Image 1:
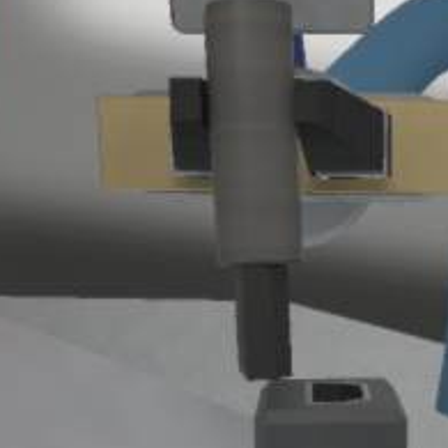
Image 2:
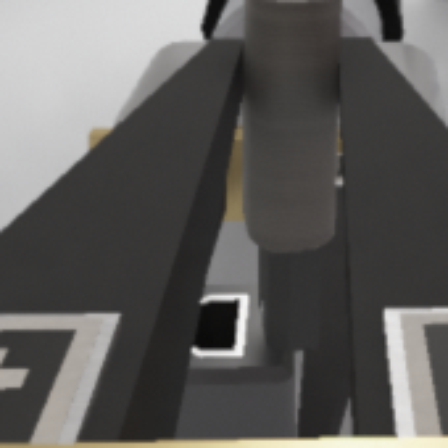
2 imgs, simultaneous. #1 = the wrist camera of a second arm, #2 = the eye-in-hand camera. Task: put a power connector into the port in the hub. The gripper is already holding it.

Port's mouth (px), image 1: (337, 392)
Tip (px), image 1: (265, 374)
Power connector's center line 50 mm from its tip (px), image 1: (249, 57)
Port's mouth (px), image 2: (213, 324)
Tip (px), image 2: (286, 323)
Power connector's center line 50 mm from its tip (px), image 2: (291, 24)
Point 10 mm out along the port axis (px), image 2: (211, 267)
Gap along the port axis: 2 mm
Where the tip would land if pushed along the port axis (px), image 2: (286, 336)
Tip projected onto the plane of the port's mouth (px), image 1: (265, 388)
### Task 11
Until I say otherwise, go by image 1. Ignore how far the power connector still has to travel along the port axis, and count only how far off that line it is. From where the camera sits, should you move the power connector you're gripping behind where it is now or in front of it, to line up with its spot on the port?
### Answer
In front
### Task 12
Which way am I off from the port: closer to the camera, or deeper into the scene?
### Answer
Deeper into the scene.
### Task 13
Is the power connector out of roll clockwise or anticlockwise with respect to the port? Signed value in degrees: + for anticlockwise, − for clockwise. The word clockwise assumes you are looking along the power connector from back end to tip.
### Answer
10
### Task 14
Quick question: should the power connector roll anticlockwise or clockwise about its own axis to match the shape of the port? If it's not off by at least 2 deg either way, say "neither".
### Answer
Clockwise
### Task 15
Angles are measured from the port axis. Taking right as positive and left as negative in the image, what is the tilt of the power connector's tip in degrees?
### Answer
2°
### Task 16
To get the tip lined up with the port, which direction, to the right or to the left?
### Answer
Right
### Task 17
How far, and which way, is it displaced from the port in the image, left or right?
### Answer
12 mm left
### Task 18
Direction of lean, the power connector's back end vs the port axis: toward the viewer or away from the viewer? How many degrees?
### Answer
Away, 4 deg
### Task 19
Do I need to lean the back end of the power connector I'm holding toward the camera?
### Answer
Yes.
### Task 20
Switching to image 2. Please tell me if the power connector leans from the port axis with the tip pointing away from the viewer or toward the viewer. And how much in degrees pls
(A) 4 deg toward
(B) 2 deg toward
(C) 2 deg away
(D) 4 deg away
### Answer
D
